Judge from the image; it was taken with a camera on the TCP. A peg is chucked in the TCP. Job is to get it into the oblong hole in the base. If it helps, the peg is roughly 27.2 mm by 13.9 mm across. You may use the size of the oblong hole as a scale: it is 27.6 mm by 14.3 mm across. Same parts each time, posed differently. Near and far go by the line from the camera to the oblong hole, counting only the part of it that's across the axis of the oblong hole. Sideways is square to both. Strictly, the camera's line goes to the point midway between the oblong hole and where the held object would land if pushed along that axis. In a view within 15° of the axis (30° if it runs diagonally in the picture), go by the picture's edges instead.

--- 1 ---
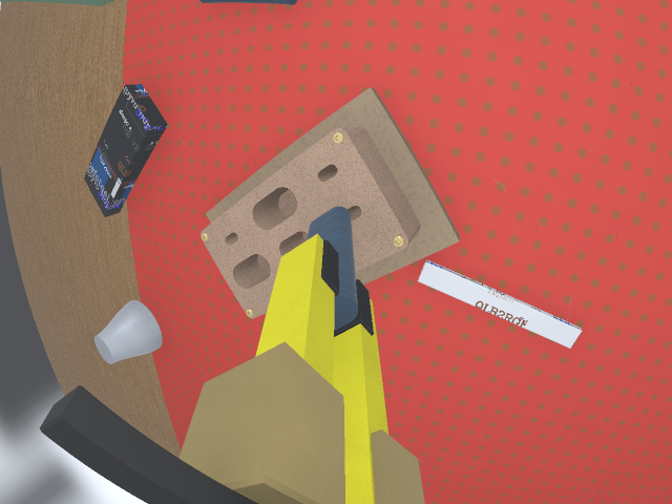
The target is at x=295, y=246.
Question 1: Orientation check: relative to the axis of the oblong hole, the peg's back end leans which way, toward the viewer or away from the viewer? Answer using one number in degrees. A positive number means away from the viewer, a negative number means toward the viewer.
-16
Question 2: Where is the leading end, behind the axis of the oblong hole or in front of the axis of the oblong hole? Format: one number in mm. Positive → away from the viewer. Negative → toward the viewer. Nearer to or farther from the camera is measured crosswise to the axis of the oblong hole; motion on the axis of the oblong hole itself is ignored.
-33.5
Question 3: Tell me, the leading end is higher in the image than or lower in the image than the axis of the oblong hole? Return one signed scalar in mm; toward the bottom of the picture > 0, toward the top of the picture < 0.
-1.0
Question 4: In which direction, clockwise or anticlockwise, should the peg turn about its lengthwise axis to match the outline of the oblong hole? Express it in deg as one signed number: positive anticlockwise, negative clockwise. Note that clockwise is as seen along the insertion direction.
0
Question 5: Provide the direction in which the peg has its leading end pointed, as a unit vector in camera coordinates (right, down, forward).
[0.00, -0.47, 0.88]

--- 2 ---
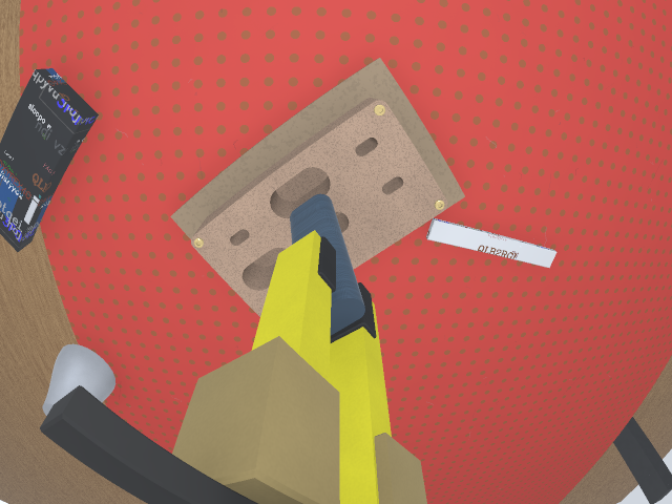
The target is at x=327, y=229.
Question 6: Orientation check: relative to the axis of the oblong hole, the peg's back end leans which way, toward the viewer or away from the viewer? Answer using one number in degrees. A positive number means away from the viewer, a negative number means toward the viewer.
8
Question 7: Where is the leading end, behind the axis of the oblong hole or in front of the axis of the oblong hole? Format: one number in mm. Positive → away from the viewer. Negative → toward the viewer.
-12.7
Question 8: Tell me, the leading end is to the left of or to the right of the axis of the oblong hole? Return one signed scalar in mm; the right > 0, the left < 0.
-9.7
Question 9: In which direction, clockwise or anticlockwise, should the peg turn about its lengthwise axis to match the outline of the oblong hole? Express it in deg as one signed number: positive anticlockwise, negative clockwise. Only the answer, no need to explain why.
0
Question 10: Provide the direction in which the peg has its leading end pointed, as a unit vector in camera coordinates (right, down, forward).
[-0.15, -0.56, 0.82]

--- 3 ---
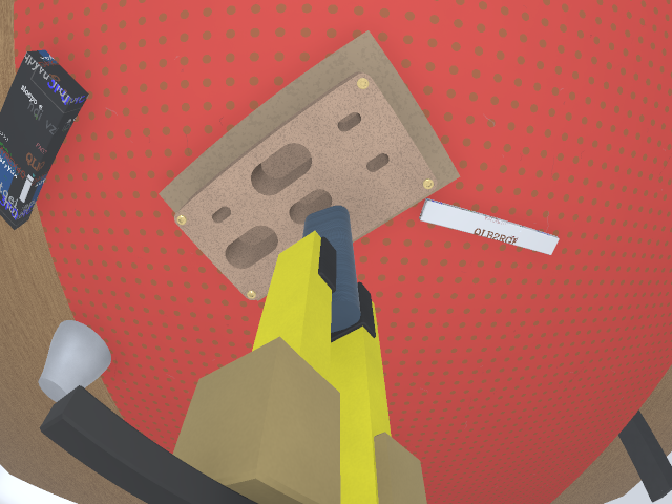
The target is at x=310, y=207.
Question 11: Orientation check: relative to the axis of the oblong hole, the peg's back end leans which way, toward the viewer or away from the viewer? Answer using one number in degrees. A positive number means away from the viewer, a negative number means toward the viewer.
1
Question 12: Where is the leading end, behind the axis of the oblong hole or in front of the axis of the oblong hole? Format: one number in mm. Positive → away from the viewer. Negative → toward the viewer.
6.8
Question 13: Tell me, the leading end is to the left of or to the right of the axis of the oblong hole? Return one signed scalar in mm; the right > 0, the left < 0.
10.3
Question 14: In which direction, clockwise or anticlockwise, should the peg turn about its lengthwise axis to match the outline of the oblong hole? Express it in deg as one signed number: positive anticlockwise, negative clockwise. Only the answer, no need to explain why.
15
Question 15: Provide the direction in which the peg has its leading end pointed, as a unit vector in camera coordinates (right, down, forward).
[-0.02, -0.50, 0.86]
